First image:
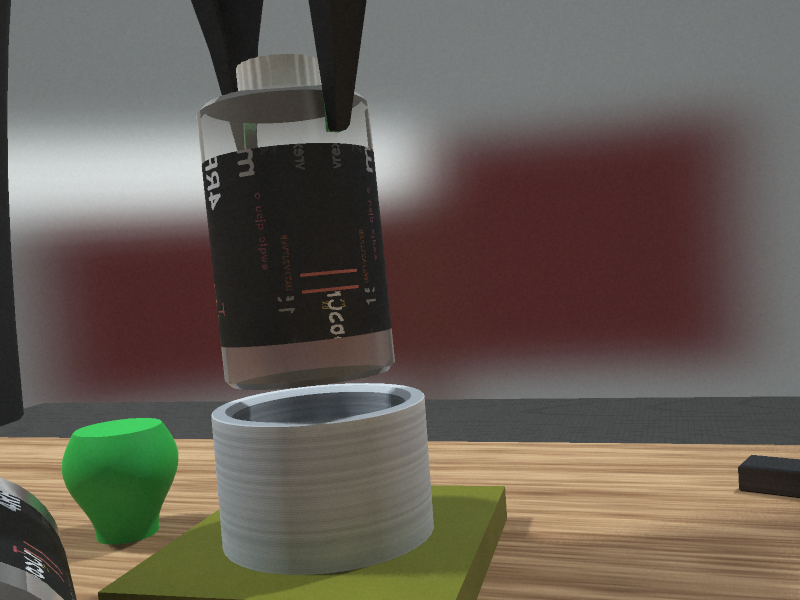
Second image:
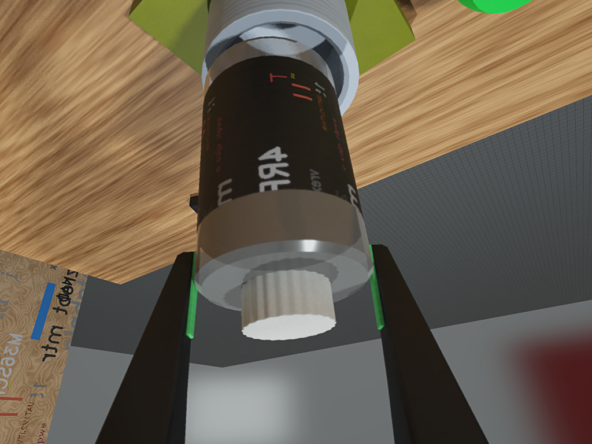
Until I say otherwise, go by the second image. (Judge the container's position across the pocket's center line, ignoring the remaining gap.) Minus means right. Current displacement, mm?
4.9 mm
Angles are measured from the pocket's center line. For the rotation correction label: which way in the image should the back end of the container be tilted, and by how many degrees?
Left, 2°
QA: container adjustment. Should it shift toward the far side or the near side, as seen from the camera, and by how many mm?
Far side, 4.7 mm
